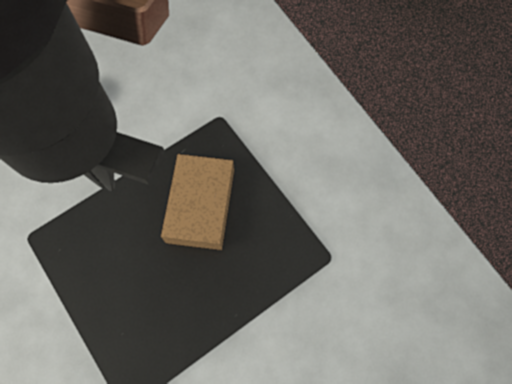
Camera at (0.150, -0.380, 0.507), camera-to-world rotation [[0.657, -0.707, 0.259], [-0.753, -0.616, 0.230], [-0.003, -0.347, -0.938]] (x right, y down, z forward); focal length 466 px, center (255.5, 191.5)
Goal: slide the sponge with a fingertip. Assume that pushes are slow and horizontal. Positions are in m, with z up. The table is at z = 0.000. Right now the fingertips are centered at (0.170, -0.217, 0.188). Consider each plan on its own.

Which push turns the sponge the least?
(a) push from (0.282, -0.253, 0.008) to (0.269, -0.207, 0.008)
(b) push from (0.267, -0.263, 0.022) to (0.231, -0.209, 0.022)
(b)

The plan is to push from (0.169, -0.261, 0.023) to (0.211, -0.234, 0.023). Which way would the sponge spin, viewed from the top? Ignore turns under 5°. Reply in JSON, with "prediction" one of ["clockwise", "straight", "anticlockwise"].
{"prediction": "straight"}

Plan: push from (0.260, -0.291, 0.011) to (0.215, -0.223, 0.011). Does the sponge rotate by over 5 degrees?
Yes.

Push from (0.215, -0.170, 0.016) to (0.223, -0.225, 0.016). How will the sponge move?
It slides, and turns counterclockwise by about 25° (seen from above).

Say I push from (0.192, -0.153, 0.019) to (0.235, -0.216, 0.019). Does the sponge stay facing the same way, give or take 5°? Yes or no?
Yes

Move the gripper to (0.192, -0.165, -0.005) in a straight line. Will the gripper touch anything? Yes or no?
Yes
